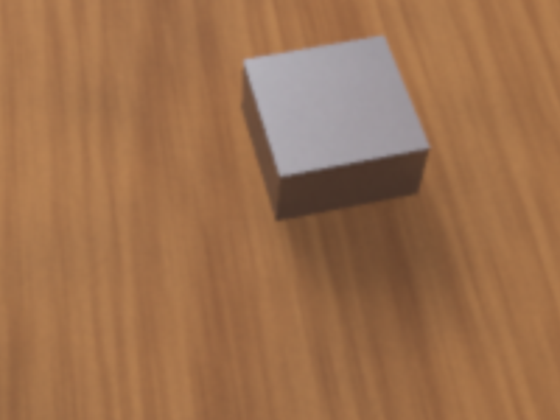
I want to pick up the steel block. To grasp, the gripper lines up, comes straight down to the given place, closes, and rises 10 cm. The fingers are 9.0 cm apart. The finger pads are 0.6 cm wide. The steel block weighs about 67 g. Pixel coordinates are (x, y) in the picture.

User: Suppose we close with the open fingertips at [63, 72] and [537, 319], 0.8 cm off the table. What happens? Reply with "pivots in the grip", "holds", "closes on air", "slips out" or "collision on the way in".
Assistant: slips out
